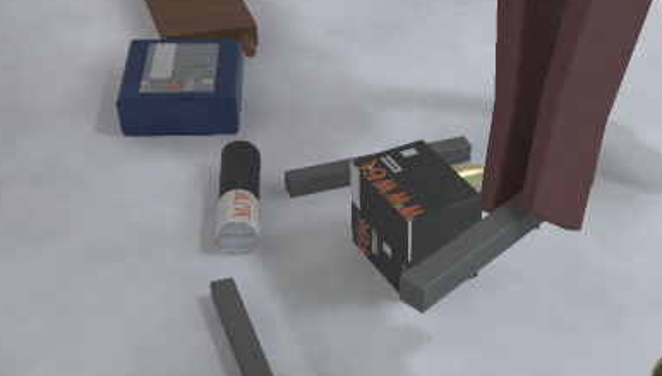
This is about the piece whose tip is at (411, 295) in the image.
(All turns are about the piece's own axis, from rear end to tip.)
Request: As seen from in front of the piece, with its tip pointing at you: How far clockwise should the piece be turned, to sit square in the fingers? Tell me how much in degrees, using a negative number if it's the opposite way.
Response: -26
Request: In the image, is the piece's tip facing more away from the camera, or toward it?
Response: toward
